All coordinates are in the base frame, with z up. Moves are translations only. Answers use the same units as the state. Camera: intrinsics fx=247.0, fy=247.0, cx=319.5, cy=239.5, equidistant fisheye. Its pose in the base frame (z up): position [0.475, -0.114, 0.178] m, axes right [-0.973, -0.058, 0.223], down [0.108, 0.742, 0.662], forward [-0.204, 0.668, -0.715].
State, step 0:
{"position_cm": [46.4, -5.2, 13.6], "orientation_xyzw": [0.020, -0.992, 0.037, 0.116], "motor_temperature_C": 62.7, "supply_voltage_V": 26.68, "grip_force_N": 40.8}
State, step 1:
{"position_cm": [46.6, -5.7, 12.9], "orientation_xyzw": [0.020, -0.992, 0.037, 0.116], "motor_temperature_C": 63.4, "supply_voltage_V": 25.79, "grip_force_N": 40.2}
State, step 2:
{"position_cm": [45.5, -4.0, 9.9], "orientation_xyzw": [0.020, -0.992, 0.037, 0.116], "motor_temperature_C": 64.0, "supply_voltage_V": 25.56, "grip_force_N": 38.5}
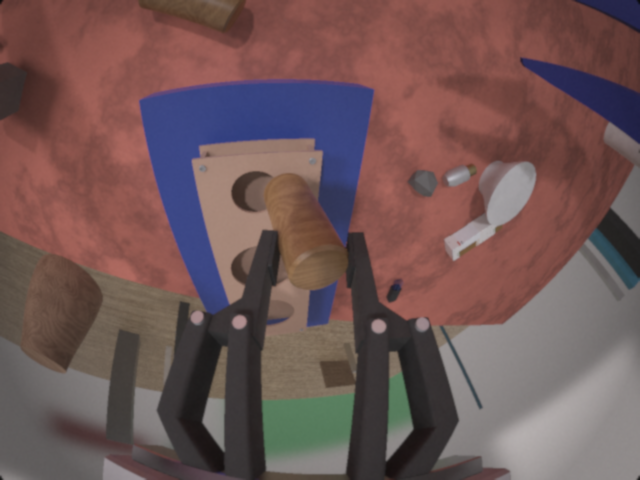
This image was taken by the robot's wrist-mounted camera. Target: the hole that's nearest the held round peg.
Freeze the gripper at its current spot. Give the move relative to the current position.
[0.0, 0.0, 0.0]
